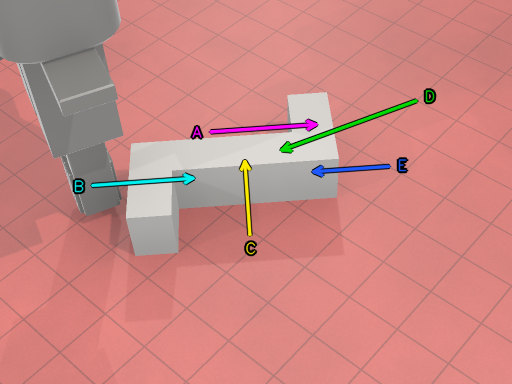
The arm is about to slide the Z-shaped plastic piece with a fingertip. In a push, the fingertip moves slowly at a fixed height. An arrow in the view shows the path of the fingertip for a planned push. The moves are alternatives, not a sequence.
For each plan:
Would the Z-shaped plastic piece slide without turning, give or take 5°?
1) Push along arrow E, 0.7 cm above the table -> Yes
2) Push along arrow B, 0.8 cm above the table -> Yes
